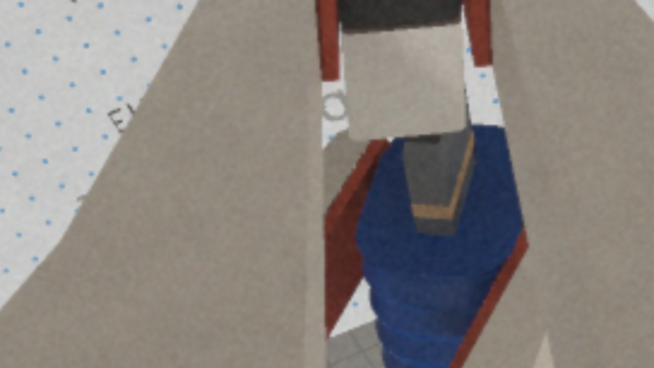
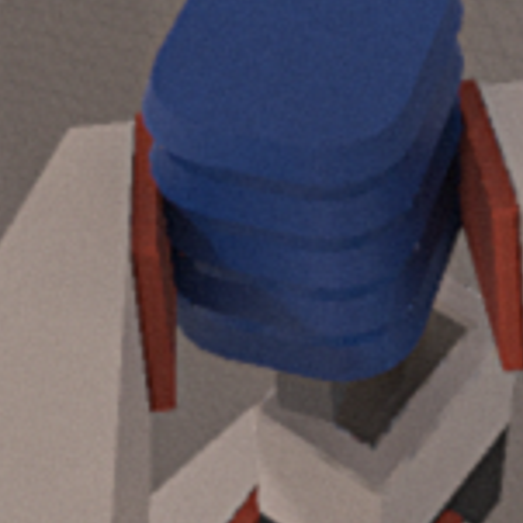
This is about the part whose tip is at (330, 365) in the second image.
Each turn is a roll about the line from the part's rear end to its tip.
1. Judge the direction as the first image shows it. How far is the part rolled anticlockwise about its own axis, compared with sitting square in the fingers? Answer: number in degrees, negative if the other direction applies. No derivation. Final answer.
23
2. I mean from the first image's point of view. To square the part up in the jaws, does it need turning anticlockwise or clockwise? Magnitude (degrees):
Clockwise, 23°
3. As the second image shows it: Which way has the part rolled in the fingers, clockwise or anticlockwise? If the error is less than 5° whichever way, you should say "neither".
Clockwise
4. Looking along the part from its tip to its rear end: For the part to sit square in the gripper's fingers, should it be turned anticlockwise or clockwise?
Clockwise
